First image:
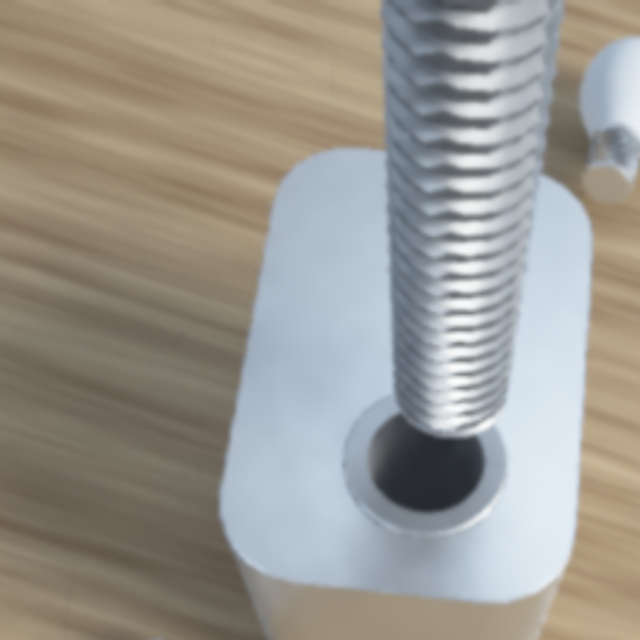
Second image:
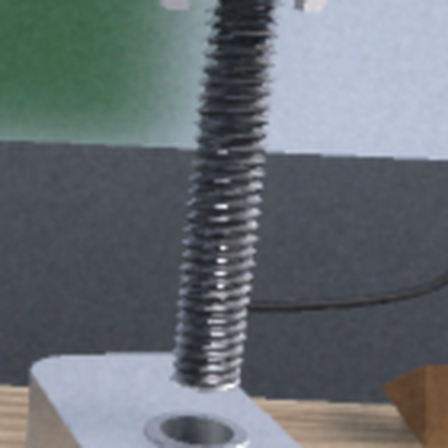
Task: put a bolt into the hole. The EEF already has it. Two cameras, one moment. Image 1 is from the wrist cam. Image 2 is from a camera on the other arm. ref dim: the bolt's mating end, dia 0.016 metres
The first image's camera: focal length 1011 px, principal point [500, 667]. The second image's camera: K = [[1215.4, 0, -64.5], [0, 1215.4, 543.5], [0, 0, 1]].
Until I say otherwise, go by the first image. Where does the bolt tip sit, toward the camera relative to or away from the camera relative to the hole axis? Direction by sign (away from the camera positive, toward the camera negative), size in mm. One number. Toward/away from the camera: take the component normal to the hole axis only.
+5

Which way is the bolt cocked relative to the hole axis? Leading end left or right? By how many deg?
right, 0.8°

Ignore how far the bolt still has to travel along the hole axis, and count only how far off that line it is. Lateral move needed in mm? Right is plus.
-3 mm

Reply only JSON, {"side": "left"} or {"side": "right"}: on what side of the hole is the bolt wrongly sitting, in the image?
{"side": "right"}

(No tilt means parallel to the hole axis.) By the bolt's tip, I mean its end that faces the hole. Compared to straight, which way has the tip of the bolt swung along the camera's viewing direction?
Toward the camera

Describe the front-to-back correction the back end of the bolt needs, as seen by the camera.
Leaning toward the camera

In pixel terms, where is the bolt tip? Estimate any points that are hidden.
[451, 391]

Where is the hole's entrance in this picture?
[426, 459]

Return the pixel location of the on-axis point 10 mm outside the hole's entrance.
[427, 422]

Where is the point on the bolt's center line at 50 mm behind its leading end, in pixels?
[469, 51]

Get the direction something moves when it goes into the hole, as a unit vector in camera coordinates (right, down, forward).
[-0.09, 0.30, 0.95]

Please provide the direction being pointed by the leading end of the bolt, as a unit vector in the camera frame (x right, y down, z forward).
[-0.08, 0.36, 0.93]

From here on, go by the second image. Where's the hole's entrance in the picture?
[196, 430]

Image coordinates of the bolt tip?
[205, 382]

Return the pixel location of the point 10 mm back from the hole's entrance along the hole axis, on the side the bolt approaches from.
[202, 389]

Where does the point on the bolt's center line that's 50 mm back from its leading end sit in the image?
[228, 156]

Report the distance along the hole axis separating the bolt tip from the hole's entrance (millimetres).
10 mm

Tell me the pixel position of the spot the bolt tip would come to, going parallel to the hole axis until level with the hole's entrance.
[199, 420]

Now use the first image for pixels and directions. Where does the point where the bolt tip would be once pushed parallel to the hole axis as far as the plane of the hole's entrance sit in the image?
[448, 428]

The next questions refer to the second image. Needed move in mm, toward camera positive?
6 mm
